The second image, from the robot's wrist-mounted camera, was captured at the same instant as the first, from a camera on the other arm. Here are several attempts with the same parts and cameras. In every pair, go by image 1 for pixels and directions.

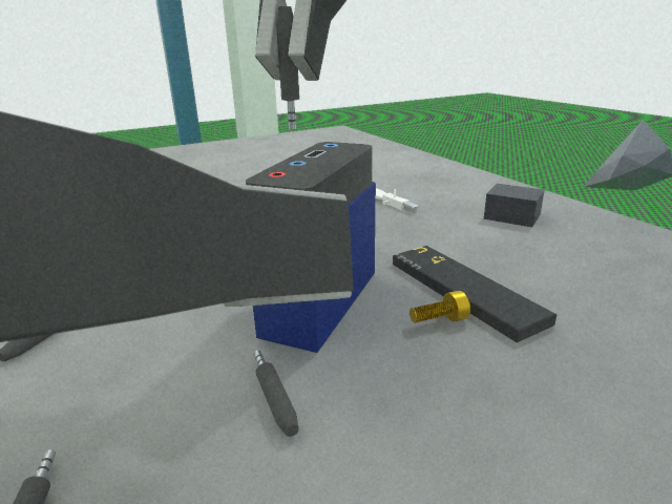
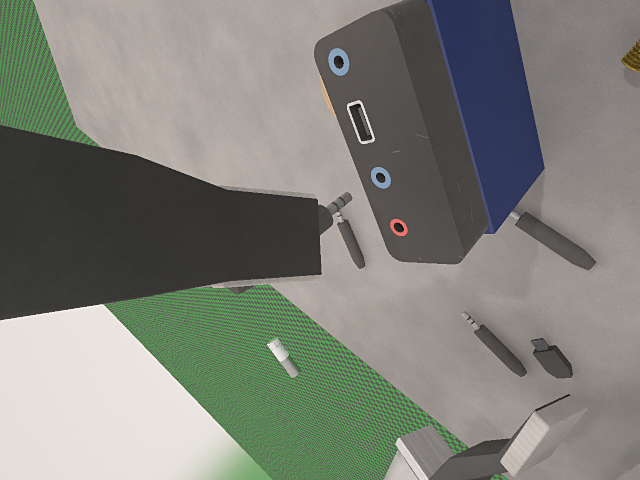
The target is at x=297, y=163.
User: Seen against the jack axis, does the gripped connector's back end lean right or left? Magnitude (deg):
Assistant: 0 deg

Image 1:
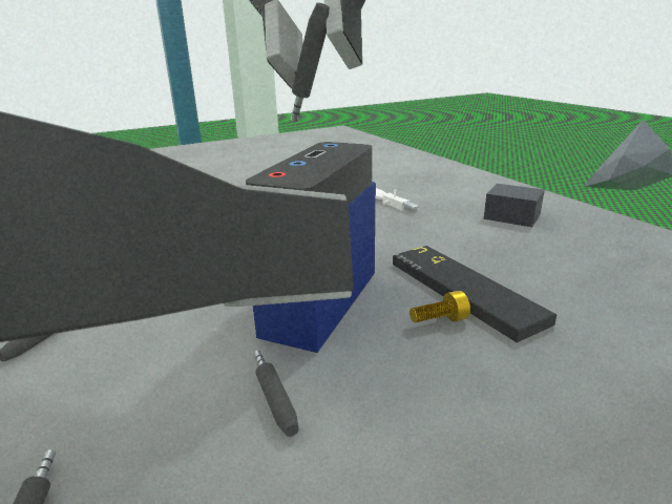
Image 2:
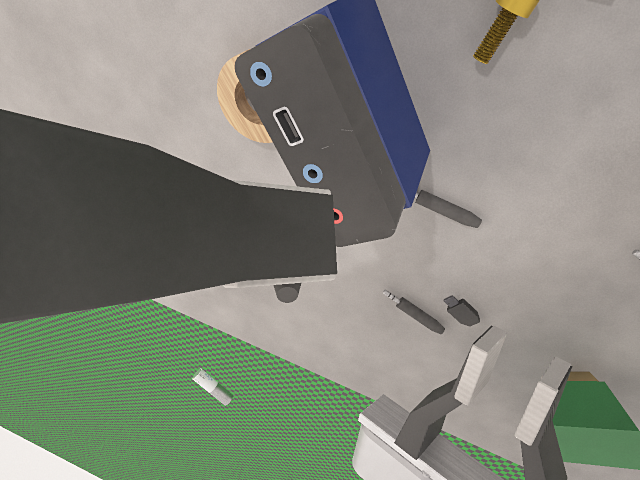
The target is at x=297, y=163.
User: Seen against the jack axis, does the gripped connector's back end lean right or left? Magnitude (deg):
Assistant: Right, 16 deg

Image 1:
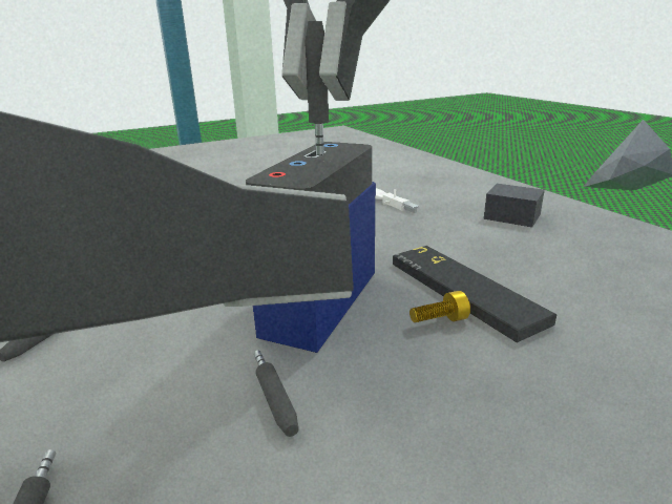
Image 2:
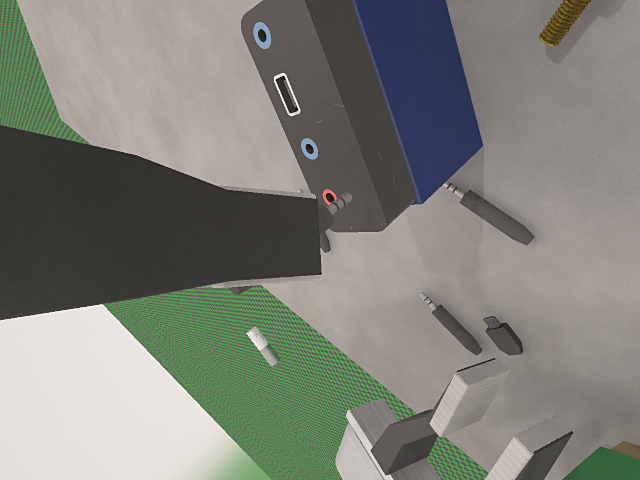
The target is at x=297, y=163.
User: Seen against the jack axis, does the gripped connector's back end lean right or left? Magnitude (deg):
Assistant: 0 deg

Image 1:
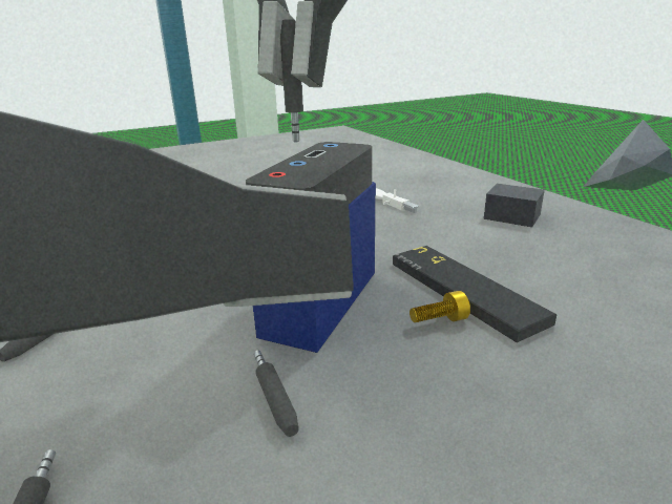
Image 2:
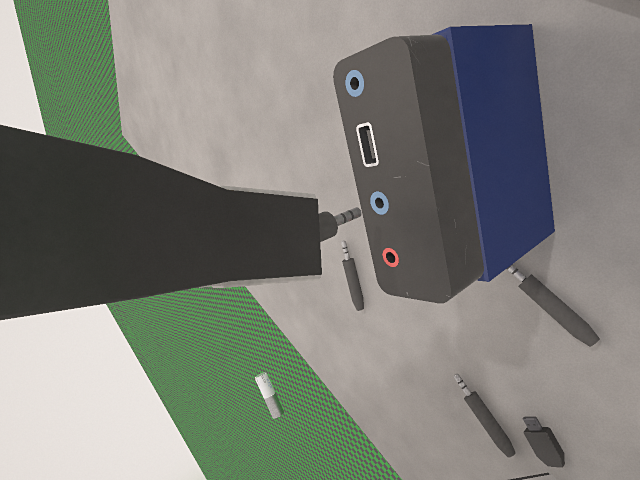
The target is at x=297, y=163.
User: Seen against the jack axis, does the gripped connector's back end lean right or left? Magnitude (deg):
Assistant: 0 deg

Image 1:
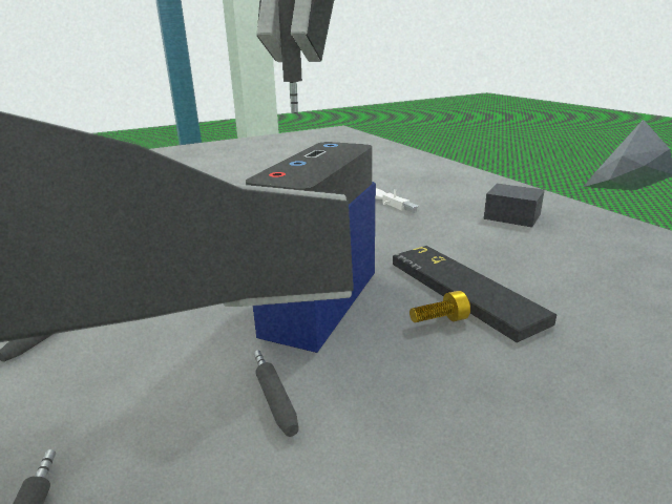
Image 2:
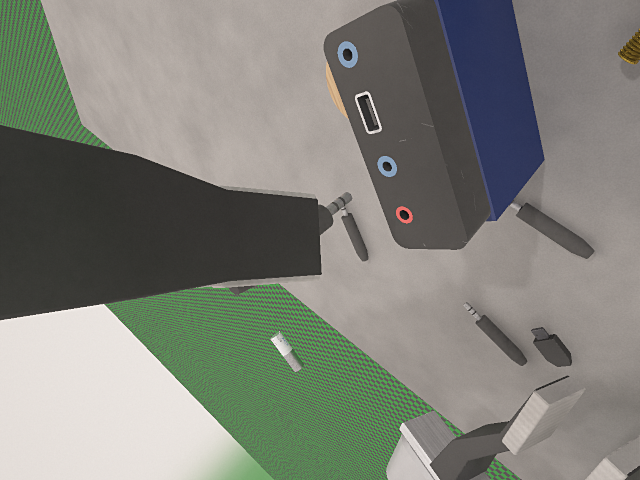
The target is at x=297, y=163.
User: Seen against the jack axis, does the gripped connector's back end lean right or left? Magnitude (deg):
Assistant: 0 deg
